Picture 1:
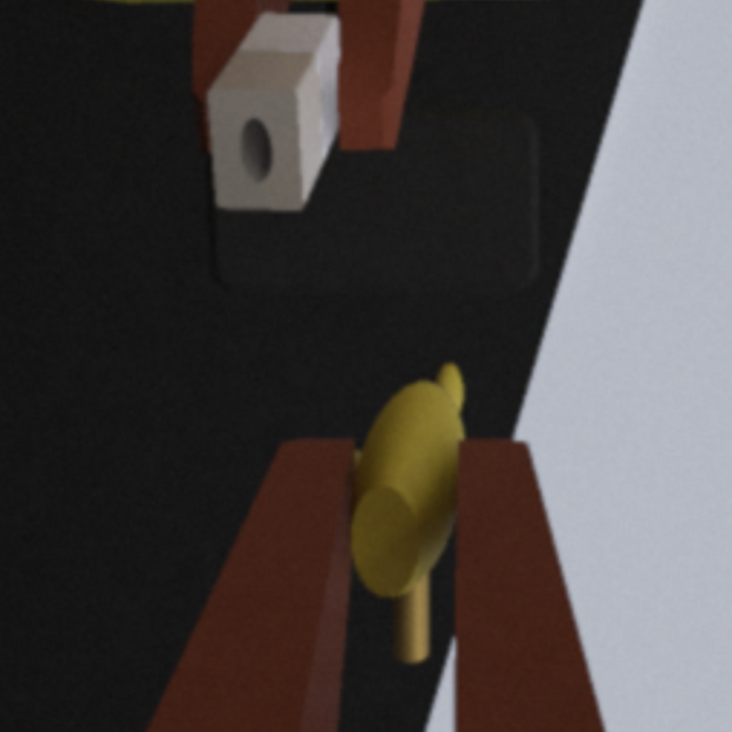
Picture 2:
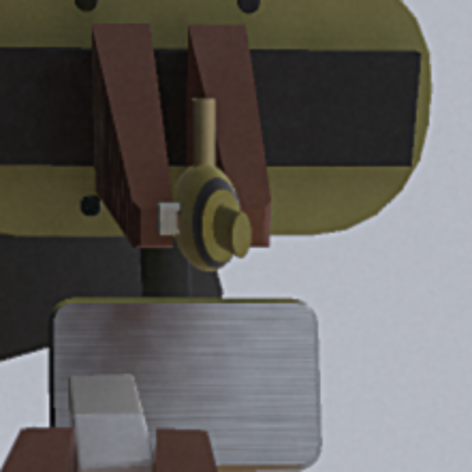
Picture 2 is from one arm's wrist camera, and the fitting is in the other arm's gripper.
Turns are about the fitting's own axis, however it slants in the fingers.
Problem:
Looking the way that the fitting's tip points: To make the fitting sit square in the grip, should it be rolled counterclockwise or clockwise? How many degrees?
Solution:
counterclockwise, 0.5°

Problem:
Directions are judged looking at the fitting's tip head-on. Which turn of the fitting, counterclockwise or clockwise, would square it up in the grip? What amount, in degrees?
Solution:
clockwise, 0.5°

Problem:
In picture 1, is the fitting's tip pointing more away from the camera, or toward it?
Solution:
away
